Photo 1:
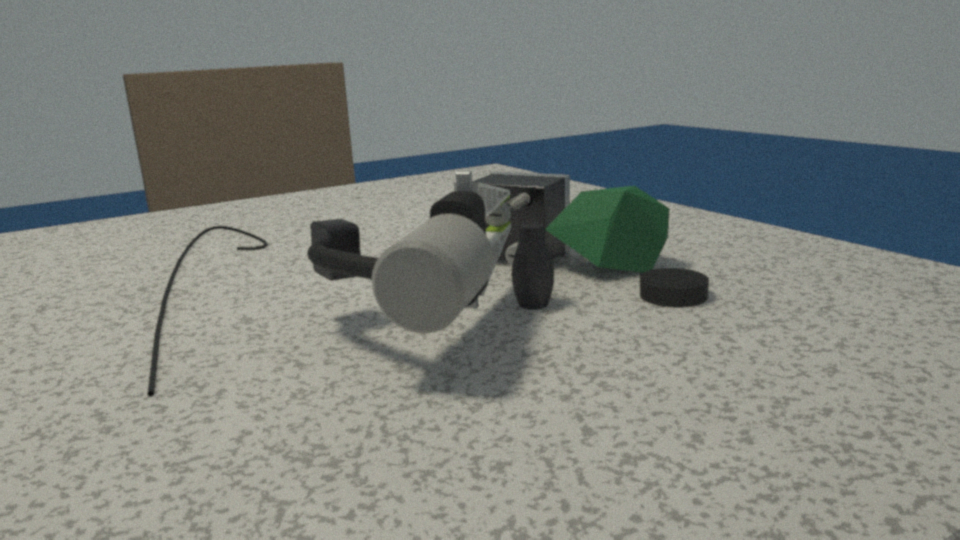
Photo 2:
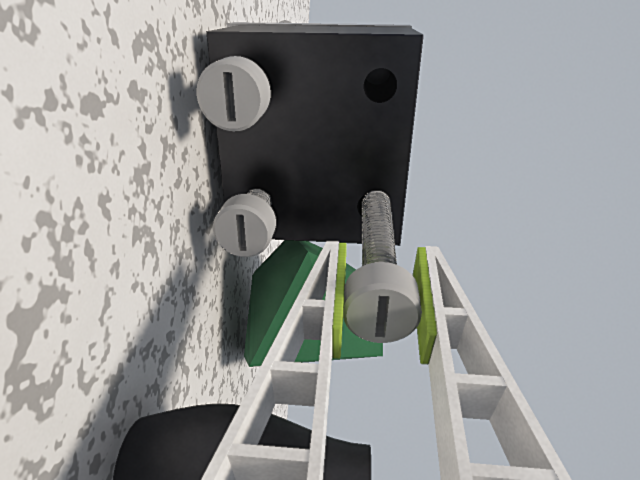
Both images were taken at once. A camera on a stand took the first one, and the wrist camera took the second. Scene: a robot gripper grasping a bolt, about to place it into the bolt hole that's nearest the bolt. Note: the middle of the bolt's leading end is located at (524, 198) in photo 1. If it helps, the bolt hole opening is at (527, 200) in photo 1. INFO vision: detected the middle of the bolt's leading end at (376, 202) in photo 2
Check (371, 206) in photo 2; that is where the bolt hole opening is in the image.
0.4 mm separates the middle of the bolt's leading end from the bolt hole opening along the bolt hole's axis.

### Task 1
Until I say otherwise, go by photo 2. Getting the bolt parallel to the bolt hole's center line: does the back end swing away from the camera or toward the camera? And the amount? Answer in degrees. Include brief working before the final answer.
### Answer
If it were straight, the bolt would be seen about 24° from end-on
It's seen about 27° from end-on
Its back end leans 27 - 24 = 3° away from the camera, so its leading end points toward the camera
Final answer: 3° toward
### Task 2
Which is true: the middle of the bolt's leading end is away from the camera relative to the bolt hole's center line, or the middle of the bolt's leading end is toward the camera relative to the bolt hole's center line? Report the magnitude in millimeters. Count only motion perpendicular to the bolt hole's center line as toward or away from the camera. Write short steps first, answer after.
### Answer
Photo 2: leading end at (376, 202), bolt hole at (371, 206)
Photo 1: leading end at (524, 198), bolt hole at (527, 200)
Let g be the gap along the axis, d the offset away from photo 2's camera, and s the offset to the right in photo 2
s ≈ 1.7 mm
In photo 2 it looks -1.4 mm out along the axis: 0.41 g + 0.91 d - 0.01 s = -1.4
In photo 1 it looks 1.1 mm out along the axis: 0.47 g - 0.83 d - 0.3 s = 1.1
Solving: g = 0.4 mm, d = -1.7 mm
Final answer: 1.7 mm toward
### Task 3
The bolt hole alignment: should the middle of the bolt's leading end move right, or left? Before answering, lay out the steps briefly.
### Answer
Leading end at (376, 202), bolt hole at (371, 206)
Gap along the axis ≈ 0.4 mm
Pushed straight in, it lands at (376, 202)
Its miss has a component of 4.7 px right
Scale that way ≈ 2.8 px/mm
Offset = 4.7 / 2.8 = 1.7 mm
Final answer: left
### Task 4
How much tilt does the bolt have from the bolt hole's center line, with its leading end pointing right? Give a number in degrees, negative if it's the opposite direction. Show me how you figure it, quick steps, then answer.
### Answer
Leading end at (376, 202)
50 mm back along its center line: (380, 289)
If it were straight, that would be at (381, 280)
The difference has a component of 1.2 px left
At about 3.89 px/mm, that's 1.2 / 3.89 = 0.3 mm
Its back end leans asin(0.3 / 50) = 0° that way
Final answer: 0
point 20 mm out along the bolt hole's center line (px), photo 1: (516, 205)
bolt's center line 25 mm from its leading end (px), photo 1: (512, 204)
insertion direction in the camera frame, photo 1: [0.48, -0.29, 0.83]
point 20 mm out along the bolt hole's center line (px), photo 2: (372, 232)
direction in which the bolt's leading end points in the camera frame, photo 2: [0.09, -0.52, 0.85]
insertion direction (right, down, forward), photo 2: [0.09, -0.47, 0.88]
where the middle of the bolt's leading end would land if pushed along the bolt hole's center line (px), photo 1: (525, 198)
